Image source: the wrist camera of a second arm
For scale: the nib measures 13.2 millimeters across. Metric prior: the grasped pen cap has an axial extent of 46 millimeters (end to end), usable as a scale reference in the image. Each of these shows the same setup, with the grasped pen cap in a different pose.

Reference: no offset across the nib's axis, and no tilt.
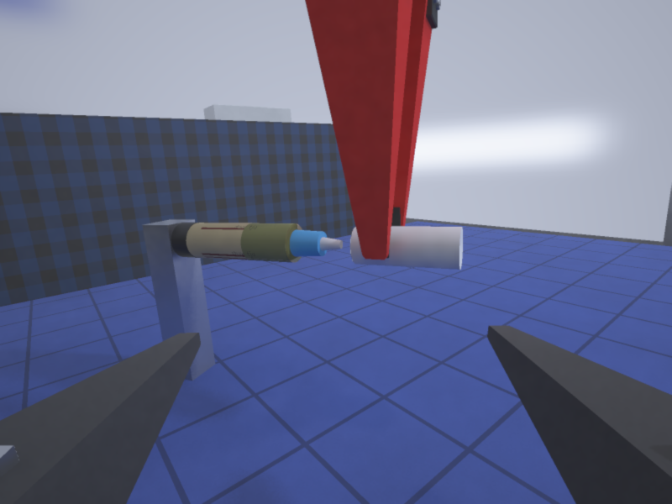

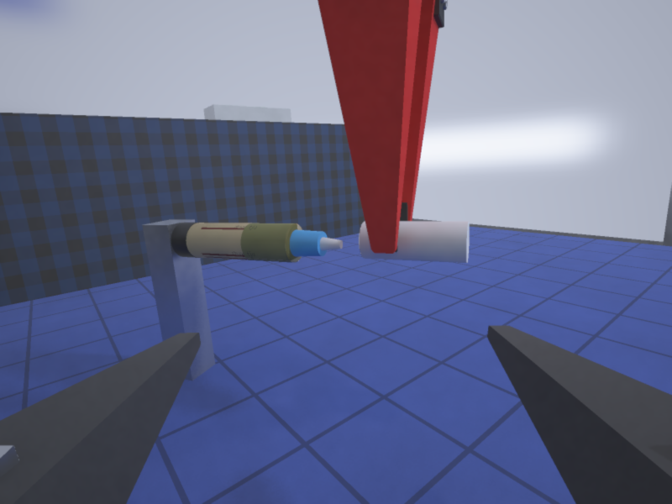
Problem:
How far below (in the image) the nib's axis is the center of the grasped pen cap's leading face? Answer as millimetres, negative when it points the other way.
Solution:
-2.6
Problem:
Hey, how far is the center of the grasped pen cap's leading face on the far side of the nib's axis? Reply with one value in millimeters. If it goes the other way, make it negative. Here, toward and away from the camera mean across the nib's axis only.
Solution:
+5.0
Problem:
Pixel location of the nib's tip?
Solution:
[341, 244]

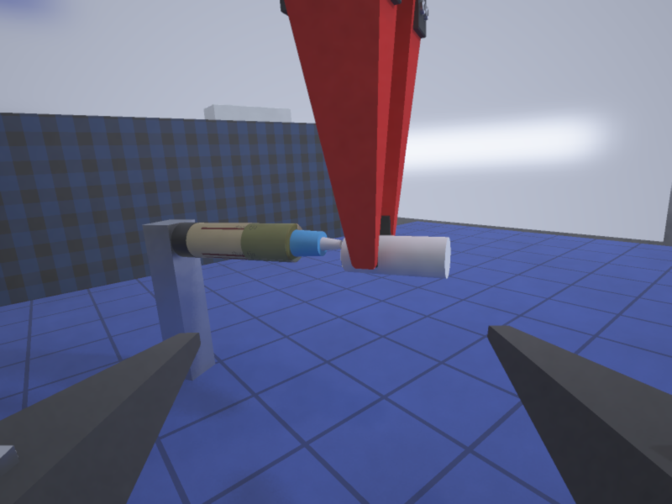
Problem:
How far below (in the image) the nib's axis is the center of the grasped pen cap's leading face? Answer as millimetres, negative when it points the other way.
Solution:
+4.0
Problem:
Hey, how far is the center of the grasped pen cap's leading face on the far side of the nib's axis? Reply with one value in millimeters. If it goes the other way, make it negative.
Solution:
+3.0
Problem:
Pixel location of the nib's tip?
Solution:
[341, 244]
